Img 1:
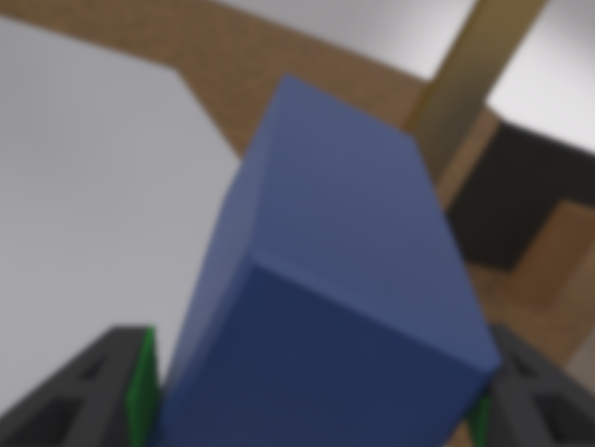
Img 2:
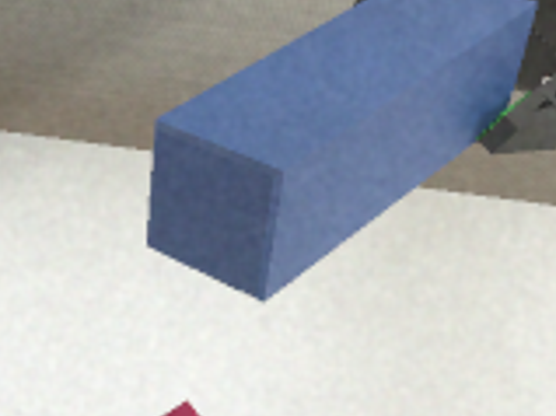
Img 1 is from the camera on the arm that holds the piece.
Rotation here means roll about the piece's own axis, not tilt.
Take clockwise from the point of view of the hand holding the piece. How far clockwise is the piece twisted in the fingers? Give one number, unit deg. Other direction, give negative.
27
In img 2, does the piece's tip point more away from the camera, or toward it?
Toward
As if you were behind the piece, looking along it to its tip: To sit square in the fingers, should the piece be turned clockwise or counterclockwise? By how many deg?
27 degrees counterclockwise
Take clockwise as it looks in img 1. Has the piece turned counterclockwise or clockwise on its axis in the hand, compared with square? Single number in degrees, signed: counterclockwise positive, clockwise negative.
-27
